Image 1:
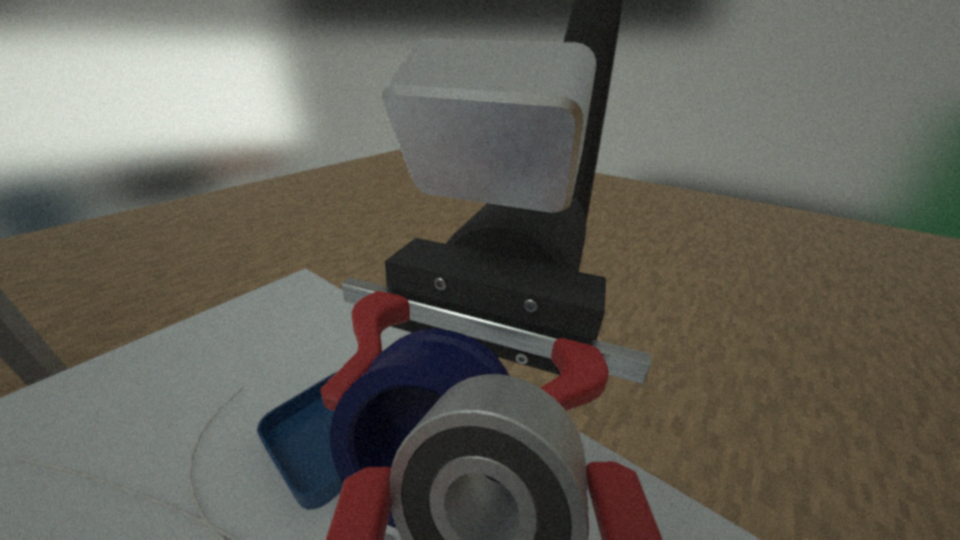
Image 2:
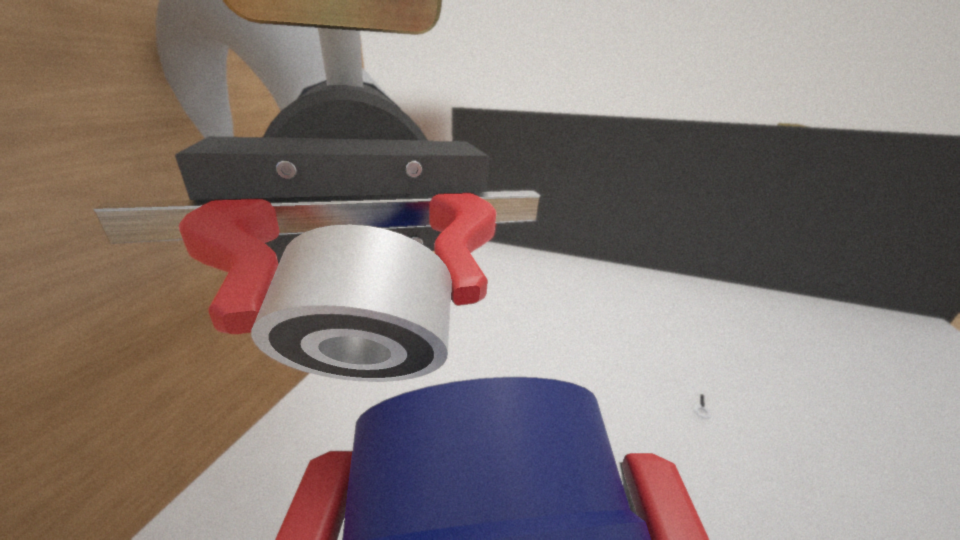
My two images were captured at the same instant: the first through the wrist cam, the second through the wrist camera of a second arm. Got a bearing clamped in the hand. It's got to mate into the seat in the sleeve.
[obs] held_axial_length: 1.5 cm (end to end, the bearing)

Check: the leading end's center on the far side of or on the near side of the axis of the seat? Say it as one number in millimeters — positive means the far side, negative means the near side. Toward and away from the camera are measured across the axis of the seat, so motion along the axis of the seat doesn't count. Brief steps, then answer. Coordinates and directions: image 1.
Image 1: leading end at (500, 454), seat at (413, 452)
Image 2: leading end at (355, 351), seat at (478, 422)
Let g be the gap along the axis, d the offset away from image 1's camera, and s the offset to the right in image 1
s ≈ 17.3 mm
In image 1 it looks -7.7 mm out along the axis: 0.65 g + 0.76 d - 0.11 s = -7.7
In image 2 it looks 13.1 mm out along the axis: 0.97 g - 0.25 d - 0.04 s = 13.1
Solving: g = 10.0 mm, d = -16.2 mm
Answer: -16.2
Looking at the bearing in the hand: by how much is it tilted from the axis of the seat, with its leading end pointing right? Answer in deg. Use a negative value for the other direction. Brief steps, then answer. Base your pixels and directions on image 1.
Leading end at (500, 454)
10 mm back along its center line: (488, 489)
If it were straight, that would be at (493, 493)
The difference has a component of 6.2 px left
At about 6.21 px/mm, that's 6.2 / 6.21 = 1.0 mm
Its back end leans asin(1.0 / 10) = 6° that way, so its leading end points right
Answer: 6
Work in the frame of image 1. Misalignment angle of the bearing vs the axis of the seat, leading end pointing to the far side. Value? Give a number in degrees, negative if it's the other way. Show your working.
Leading end at (500, 454)
10 mm back along its center line: (488, 489)
If it were straight, that would be at (493, 493)
The difference has a component of 1.3 px to the near side
At about 5.3 px/mm, that's 1.3 / 5.3 = 0.2 mm
Its back end leans asin(0.2 / 10) = 1° that way, so its leading end points to the far side
Answer: 1
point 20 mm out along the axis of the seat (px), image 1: (373, 523)
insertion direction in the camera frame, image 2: [0.10, 0.78, -0.62]
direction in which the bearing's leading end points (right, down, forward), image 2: [0.00, 0.81, -0.59]
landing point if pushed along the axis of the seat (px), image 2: (347, 412)
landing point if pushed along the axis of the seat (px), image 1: (506, 424)
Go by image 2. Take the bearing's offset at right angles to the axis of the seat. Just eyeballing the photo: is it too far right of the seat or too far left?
It's too far left.
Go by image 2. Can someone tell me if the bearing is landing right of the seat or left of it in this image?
It's landing left of it.
